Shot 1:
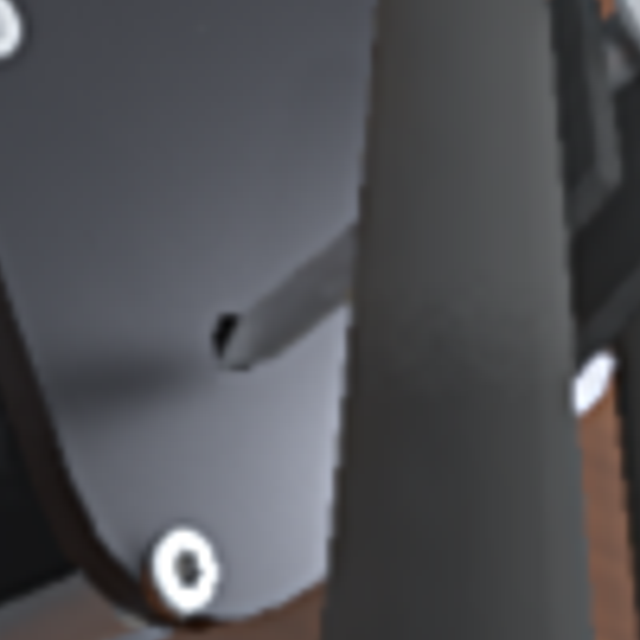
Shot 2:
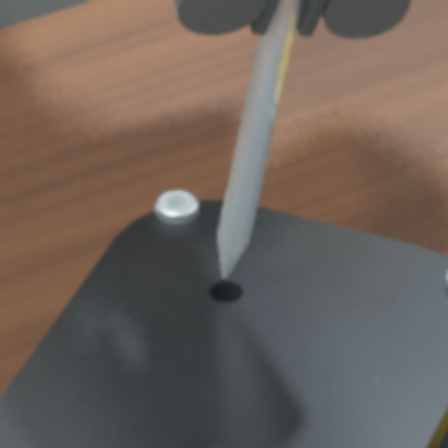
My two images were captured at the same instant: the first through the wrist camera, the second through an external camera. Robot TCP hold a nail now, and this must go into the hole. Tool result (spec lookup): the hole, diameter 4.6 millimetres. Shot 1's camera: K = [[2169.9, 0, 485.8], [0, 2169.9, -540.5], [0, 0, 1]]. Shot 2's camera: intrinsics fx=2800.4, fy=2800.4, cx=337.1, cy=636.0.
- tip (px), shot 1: [219, 367]
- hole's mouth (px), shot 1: [234, 342]
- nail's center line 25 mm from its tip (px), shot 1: [401, 221]
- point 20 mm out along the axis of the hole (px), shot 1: [410, 258]
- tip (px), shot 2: [224, 277]
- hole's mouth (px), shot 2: [225, 292]
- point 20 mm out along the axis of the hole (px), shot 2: [226, 166]
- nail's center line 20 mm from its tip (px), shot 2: [252, 151]
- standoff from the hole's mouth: 0.2 mm
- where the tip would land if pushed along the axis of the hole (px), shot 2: [224, 278]
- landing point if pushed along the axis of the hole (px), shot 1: [218, 368]

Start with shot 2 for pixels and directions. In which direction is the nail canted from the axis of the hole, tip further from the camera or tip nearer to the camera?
nearer

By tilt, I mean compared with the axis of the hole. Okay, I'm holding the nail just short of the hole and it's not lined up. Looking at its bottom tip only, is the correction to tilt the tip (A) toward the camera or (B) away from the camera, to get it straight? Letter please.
B

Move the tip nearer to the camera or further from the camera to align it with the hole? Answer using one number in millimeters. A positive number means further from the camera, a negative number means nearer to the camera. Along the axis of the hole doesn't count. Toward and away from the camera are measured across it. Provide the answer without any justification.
-2.9

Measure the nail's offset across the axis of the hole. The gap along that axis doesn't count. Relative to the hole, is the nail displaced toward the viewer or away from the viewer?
Away from the viewer

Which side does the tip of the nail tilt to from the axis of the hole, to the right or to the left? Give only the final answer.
left

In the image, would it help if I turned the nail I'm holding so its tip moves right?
Yes

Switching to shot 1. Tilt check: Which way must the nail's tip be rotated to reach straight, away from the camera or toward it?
The tip must be rotated 5.3° toward the camera.

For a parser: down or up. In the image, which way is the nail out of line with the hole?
down

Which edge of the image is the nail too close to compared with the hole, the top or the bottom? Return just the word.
bottom
